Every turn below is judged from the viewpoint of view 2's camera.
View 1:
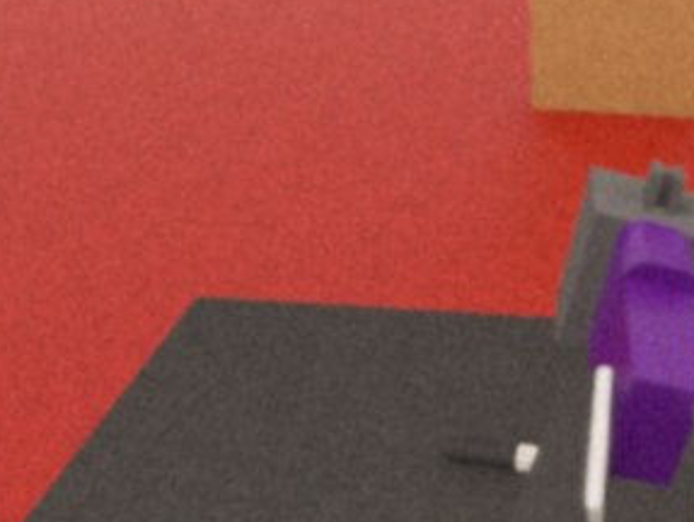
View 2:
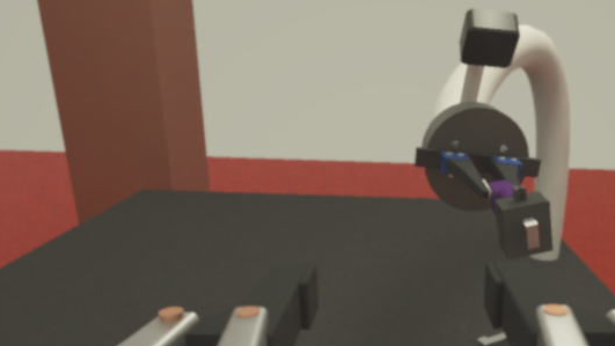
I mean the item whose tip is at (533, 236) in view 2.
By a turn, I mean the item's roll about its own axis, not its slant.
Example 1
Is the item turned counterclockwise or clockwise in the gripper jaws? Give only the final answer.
counterclockwise
